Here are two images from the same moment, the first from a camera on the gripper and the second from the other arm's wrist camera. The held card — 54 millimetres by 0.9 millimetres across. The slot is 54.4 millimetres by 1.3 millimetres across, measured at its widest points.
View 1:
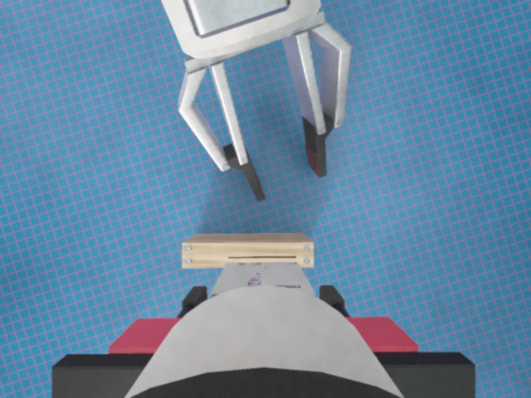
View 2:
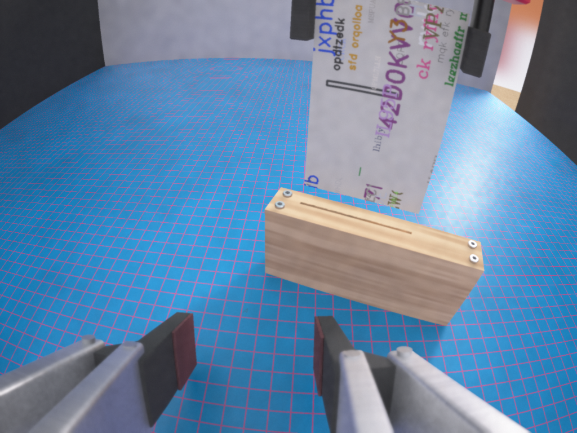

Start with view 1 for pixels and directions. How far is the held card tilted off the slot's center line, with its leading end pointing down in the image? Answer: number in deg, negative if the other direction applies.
0
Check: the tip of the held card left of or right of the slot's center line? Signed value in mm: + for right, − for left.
-0.5
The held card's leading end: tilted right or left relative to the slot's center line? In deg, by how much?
Left, 1°
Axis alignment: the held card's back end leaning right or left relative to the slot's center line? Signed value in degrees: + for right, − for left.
1
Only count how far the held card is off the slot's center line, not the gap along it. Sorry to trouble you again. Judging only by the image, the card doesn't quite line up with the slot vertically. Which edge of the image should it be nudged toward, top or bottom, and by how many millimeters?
Top, 1.6 mm
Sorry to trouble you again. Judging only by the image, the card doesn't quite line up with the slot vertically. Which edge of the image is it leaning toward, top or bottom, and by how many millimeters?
Bottom, 1.6 mm
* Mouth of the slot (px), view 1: (262, 257)
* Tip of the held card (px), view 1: (261, 262)
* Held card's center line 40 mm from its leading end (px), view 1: (262, 281)
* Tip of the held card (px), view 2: (361, 198)
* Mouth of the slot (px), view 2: (355, 217)
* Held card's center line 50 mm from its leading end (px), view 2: (380, 91)
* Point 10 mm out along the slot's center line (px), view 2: (359, 200)
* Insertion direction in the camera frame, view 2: [-0.05, 0.77, 0.64]
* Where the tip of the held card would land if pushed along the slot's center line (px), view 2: (357, 215)
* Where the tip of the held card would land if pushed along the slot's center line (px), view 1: (261, 259)
